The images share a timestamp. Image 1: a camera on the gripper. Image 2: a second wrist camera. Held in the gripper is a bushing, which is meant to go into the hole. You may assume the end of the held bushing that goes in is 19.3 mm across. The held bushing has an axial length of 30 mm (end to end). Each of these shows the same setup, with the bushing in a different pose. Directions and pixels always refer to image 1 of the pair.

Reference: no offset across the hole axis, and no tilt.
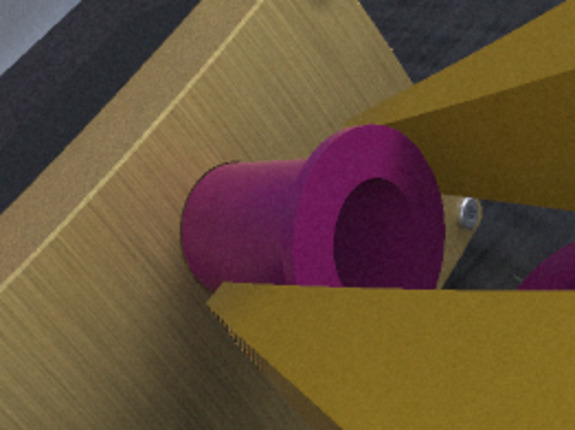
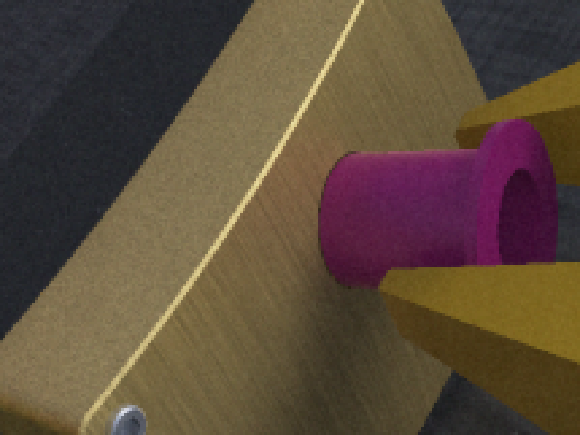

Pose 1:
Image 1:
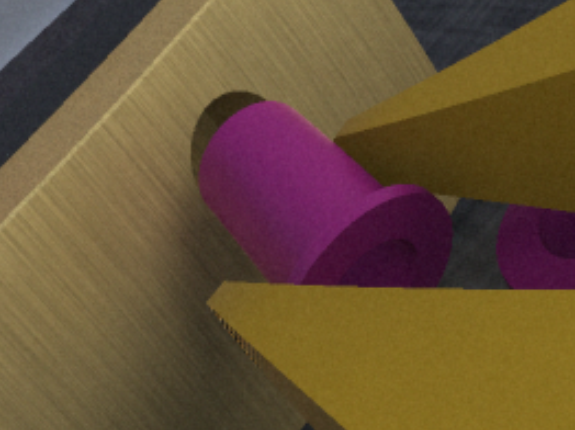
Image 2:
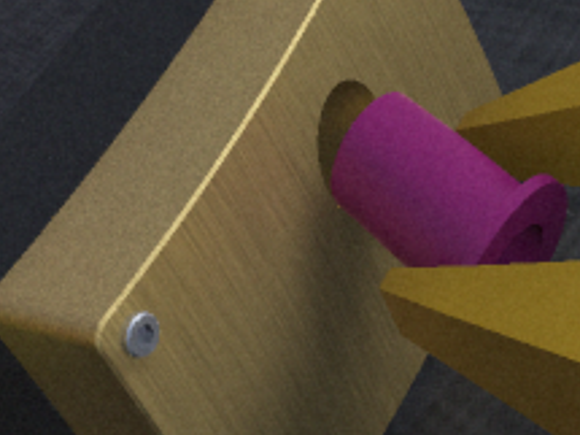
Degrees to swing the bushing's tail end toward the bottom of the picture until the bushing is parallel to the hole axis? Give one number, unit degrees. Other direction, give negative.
-31
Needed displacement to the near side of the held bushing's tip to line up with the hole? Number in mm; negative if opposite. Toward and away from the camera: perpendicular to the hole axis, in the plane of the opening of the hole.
-1.7
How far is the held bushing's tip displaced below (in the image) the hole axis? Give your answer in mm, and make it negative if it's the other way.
0.9
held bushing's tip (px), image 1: [254, 161]
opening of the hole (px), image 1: [244, 156]
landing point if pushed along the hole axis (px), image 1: [235, 162]

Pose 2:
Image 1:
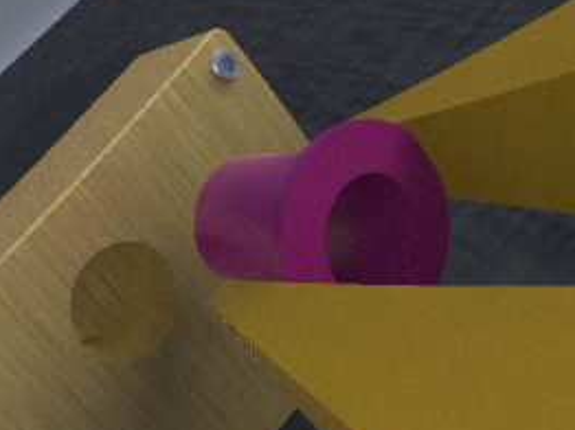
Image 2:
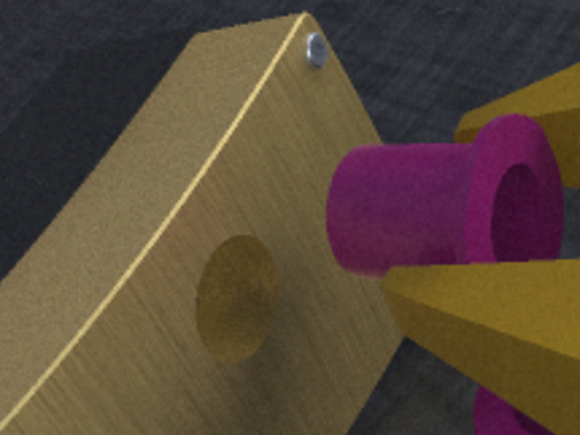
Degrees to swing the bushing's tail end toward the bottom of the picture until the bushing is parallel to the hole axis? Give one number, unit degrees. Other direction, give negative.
-2
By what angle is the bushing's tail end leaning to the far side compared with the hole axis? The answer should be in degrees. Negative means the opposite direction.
-6
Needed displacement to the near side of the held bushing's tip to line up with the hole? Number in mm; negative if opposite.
9.9
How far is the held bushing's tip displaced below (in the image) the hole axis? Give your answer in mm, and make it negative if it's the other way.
-15.8
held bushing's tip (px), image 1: [250, 220]
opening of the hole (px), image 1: [126, 302]
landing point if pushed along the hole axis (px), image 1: [195, 216]

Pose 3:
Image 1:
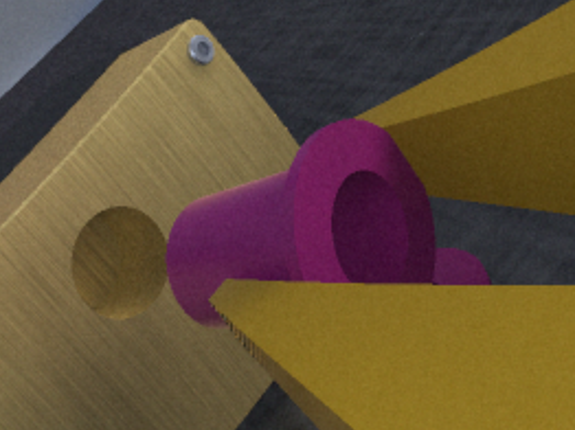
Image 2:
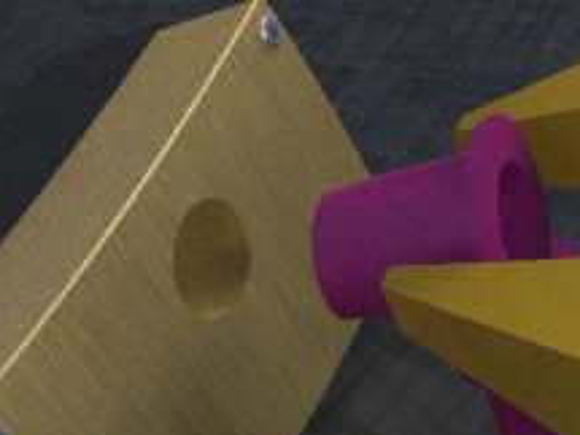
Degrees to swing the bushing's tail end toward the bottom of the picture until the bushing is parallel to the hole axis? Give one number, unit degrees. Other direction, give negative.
7
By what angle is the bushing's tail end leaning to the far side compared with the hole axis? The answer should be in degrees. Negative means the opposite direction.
3
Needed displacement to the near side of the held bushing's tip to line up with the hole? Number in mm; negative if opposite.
1.9
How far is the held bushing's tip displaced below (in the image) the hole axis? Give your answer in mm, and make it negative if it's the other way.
-0.6
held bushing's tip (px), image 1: [219, 261]
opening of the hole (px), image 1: [121, 262]
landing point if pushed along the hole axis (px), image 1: [131, 259]

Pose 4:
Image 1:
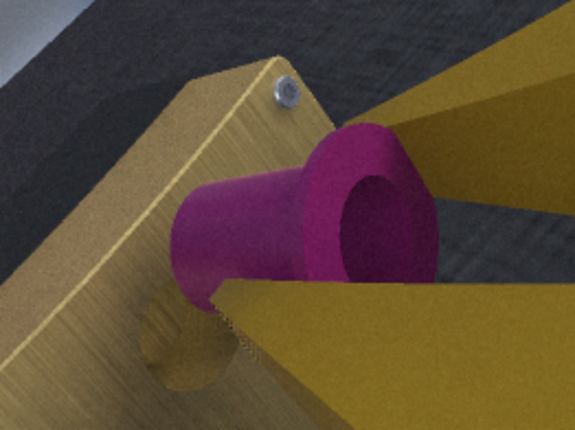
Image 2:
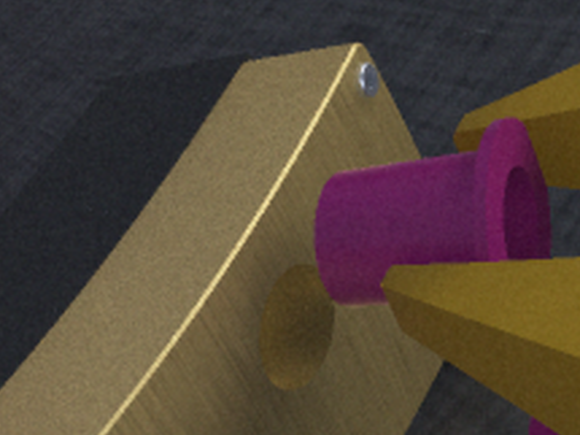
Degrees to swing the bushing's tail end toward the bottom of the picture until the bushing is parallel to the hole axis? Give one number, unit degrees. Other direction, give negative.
6
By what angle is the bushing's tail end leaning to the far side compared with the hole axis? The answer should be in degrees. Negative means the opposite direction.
4
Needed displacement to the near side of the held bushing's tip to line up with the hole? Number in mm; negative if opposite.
-5.9
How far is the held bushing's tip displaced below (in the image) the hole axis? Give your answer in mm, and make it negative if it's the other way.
-13.3
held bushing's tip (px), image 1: [222, 247]
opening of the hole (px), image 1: [193, 331]
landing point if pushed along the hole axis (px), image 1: [181, 243]
